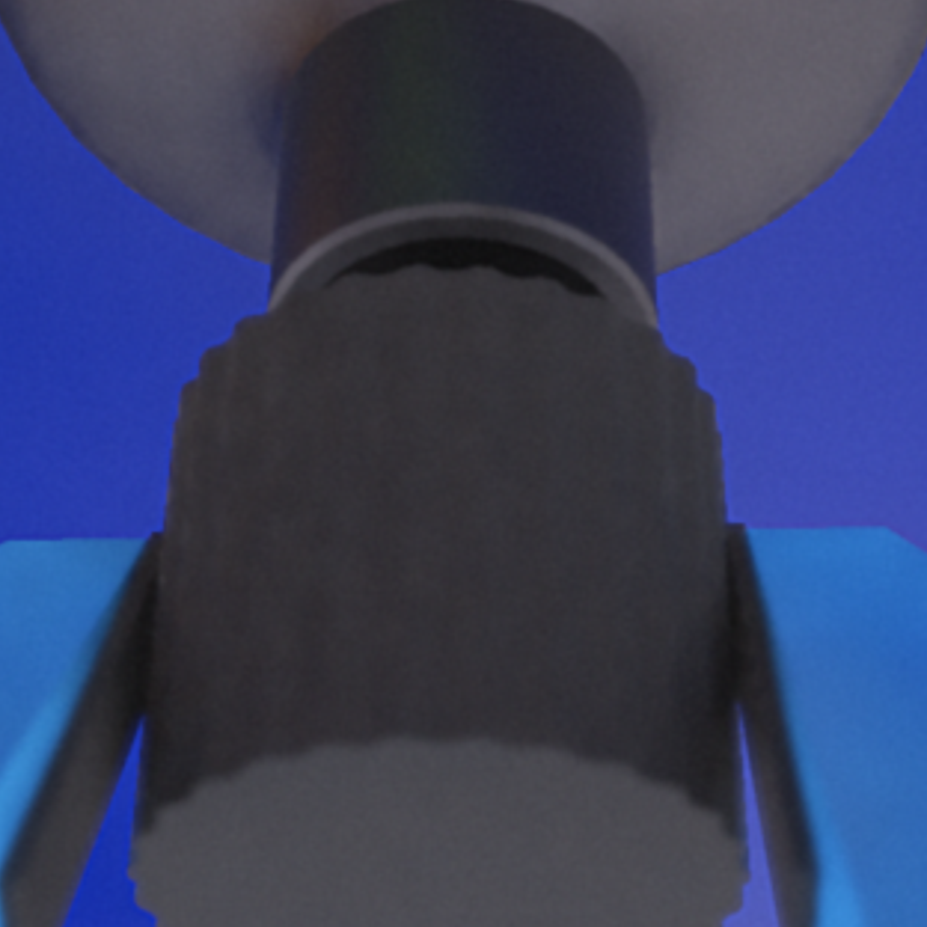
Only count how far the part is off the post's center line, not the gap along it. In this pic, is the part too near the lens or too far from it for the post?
Too near
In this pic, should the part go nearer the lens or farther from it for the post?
Farther
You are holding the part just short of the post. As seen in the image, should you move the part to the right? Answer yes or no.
Yes
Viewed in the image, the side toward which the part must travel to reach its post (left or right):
Right
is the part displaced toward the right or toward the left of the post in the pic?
toward the left
